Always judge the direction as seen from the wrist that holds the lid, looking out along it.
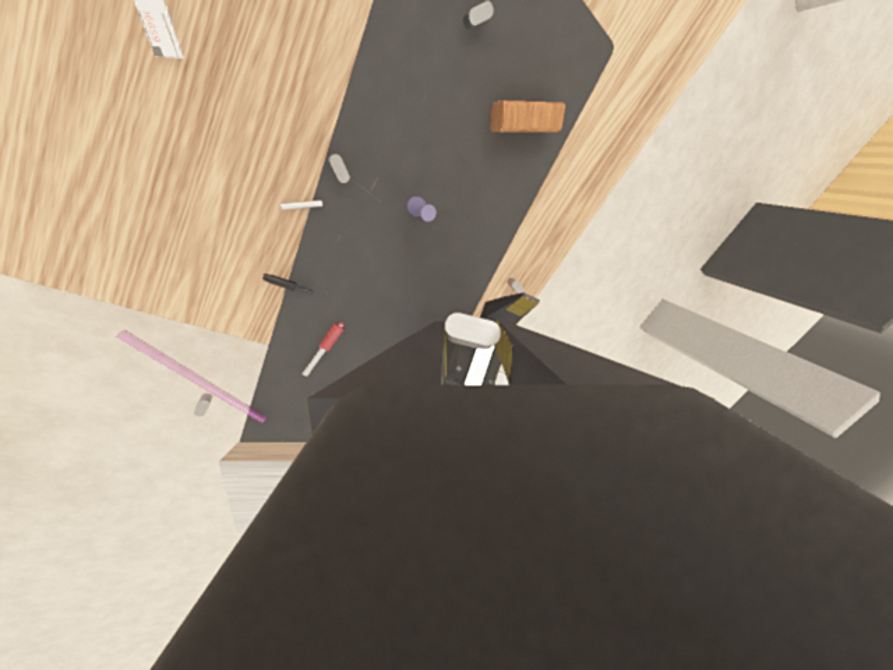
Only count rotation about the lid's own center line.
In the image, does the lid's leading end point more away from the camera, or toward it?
away
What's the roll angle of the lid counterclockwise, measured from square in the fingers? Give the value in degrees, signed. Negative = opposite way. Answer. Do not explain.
-15
